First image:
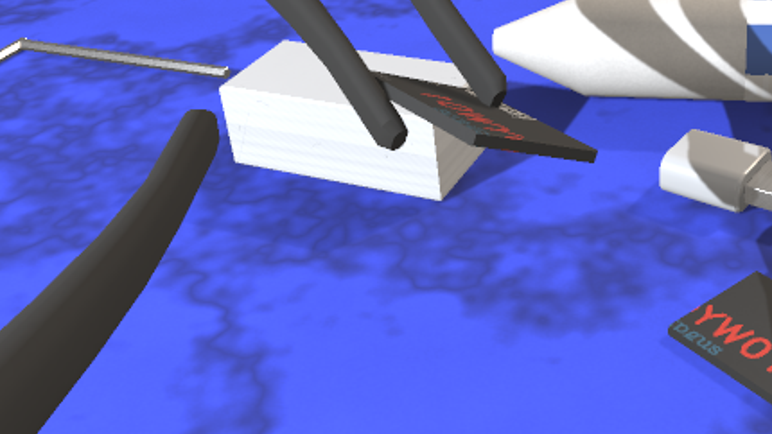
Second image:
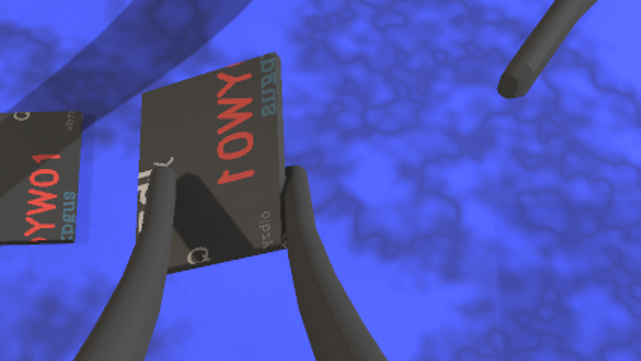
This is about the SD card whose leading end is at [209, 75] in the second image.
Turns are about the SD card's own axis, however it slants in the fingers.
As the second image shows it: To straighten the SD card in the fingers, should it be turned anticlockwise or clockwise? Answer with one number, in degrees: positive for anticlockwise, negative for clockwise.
-28
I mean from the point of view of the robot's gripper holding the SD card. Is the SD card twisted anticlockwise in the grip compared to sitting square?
Yes
